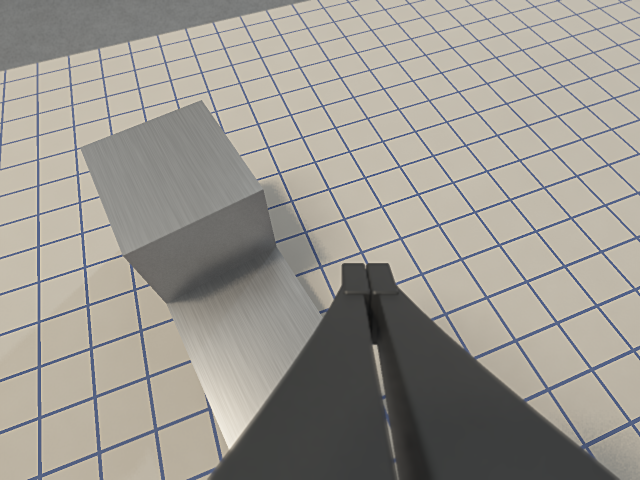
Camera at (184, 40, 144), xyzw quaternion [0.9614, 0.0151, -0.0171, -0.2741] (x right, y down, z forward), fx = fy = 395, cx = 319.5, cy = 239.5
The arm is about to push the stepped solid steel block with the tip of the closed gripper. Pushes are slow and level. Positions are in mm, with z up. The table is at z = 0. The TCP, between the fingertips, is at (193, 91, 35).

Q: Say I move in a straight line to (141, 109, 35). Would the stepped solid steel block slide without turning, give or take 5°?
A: Yes
